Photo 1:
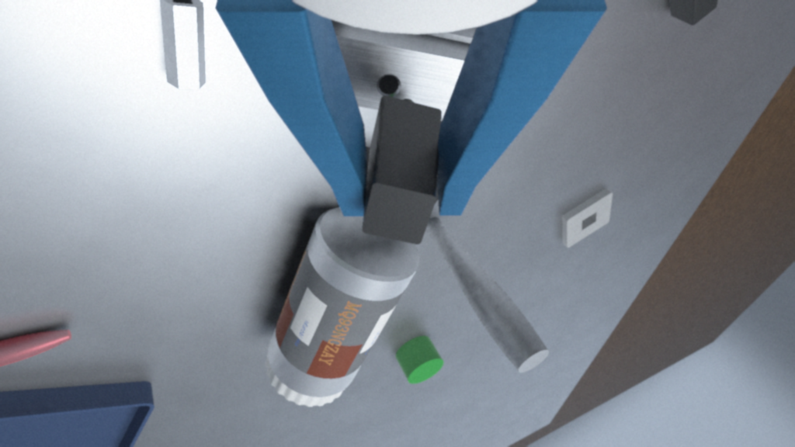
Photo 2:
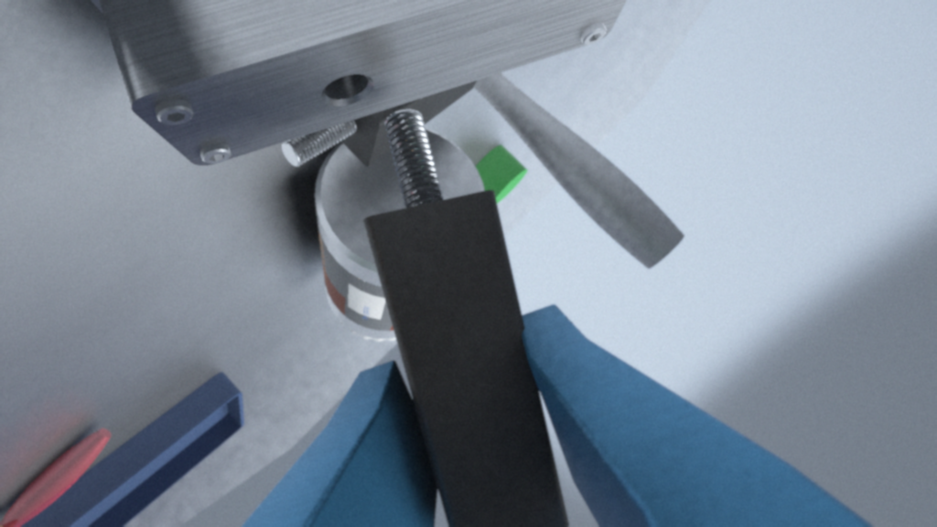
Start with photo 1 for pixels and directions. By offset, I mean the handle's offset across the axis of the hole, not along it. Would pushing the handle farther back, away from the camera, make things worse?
Yes
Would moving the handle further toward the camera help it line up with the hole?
Yes
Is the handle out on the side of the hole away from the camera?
Yes
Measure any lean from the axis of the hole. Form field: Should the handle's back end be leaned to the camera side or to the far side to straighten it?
The back end should be leaned 4.8° to the far side.
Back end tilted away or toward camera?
toward
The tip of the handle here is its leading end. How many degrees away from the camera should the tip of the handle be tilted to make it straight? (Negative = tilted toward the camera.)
-4.8°
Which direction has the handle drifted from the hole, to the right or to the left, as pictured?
It has drifted to the right.
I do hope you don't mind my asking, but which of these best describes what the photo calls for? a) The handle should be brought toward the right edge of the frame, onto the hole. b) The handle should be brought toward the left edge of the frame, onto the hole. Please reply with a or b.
b
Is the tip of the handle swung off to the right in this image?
Yes.
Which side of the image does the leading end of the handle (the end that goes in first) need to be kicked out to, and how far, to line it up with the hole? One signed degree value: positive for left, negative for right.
5.4°
